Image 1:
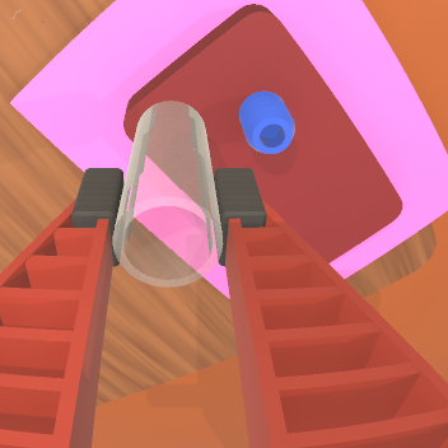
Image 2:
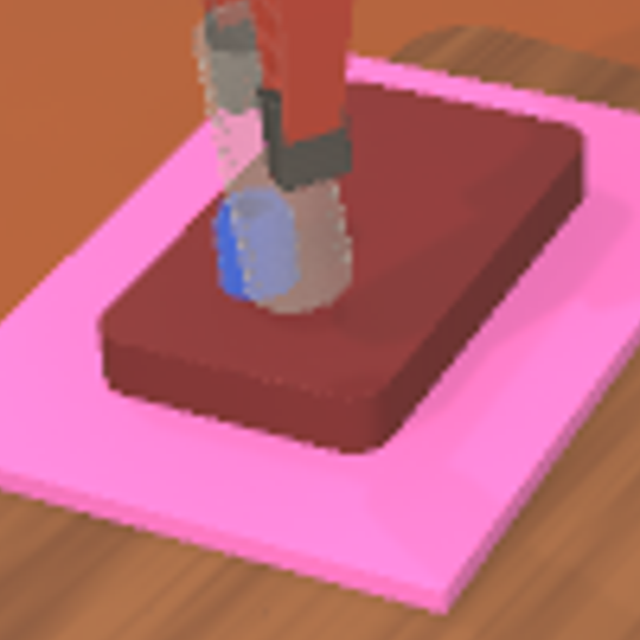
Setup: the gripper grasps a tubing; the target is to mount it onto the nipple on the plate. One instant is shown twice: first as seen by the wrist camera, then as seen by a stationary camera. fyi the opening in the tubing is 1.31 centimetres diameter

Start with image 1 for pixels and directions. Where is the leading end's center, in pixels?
x=171, y=133
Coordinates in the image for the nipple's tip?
x=272, y=136
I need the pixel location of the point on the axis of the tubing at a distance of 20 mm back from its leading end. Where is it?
x=169, y=170
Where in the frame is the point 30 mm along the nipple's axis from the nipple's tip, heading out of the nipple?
x=302, y=208
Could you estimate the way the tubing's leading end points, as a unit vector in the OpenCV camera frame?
[0.00, -0.43, 0.90]
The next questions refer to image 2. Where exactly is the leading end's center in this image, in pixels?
x=300, y=280
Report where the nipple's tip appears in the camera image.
x=252, y=205
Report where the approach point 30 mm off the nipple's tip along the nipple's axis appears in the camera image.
x=235, y=38
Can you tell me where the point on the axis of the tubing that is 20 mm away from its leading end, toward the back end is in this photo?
x=278, y=171
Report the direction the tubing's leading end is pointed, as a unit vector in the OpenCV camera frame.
[0.13, 0.84, 0.53]
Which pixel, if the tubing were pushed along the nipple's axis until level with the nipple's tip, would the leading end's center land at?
x=300, y=286
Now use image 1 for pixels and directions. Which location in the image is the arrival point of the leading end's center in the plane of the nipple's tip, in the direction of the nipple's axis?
x=171, y=131
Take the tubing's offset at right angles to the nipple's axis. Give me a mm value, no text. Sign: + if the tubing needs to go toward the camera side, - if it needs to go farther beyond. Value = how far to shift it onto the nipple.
-7
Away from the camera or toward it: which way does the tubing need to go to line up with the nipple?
away
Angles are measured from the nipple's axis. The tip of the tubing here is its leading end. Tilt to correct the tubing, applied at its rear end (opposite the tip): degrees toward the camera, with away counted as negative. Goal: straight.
-5°
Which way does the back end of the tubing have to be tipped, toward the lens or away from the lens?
Away from the lens
